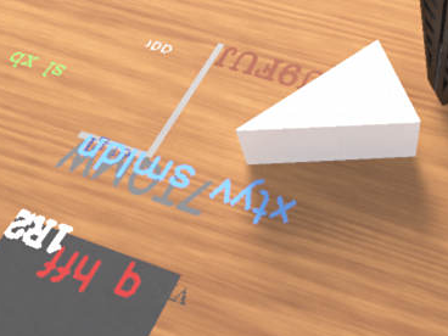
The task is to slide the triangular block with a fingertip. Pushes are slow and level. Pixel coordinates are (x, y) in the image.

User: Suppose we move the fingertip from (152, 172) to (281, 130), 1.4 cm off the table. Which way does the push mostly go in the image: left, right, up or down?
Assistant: right

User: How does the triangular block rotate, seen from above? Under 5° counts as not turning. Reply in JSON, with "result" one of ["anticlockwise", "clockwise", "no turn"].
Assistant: {"result": "no turn"}
